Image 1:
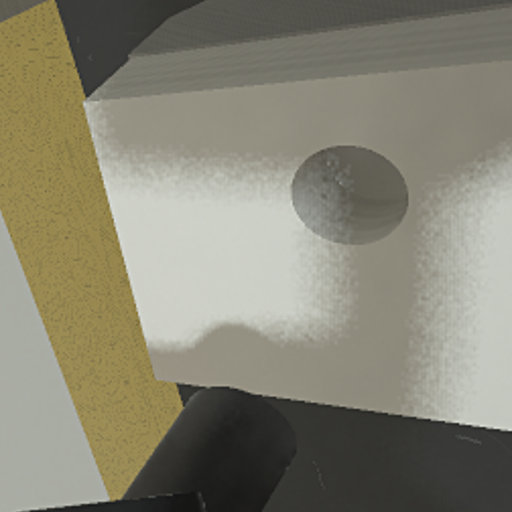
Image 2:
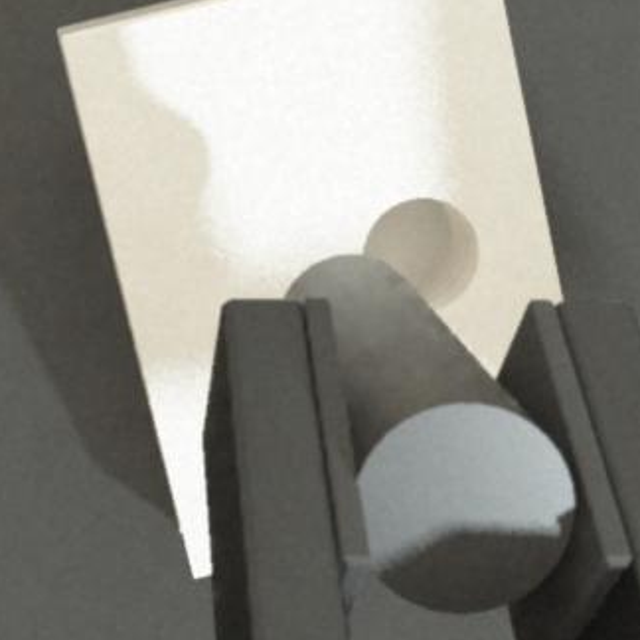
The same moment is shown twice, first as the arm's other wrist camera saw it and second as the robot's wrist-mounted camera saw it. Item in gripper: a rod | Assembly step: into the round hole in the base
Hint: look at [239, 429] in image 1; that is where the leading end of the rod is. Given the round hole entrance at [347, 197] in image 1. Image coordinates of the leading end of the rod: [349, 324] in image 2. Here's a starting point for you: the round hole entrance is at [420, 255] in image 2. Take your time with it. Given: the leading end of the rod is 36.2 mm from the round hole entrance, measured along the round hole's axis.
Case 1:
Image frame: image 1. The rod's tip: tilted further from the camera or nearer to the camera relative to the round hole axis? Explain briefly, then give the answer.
If it were straight, the rod would be seen about 49° from end-on
It's seen about 52° from end-on
Its tail end leans 52 - 49 = 3° further from the camera, so its tip points nearer to the camera
Final answer: nearer
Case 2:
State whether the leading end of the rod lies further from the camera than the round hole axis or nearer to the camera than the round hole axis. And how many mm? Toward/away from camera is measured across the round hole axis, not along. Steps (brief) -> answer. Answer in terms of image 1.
Image 1: tip at [239, 429], round hole at [347, 197]
Image 2: tip at [349, 324], round hole at [420, 255]
Let g be the gap along the axis, d the offset away from image 1's camera, and s the offset to the right in image 1
s ≈ 6.5 mm
In image 1 it looks 34.7 mm out along the axis: 0.57 g + 0.82 d - 0.03 s = 34.7
In image 2 it looks -1.4 mm out along the axis: 0.33 g - 0.89 d + 0.3 s = -1.4
Solving: g = 36.4 mm, d = 17.3 mm
Final answer: further, 17.3 mm
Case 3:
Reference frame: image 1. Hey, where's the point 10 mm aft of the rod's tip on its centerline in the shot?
[210, 475]
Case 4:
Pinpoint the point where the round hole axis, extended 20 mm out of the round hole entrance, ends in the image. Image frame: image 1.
[295, 268]
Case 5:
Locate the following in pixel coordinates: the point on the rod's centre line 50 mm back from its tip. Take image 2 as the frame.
[449, 487]
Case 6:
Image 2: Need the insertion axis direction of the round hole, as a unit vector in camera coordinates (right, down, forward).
[-0.04, -0.13, 0.99]
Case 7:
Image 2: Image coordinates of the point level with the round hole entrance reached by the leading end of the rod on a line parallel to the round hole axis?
[295, 259]
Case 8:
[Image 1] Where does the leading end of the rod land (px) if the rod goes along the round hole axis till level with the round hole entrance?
[331, 292]
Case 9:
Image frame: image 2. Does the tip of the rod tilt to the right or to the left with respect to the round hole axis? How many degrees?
right, 3 degrees
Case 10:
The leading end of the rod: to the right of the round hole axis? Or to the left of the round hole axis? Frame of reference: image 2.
left
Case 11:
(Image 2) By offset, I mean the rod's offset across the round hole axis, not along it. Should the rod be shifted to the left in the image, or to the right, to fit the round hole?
It should be shifted to the right.
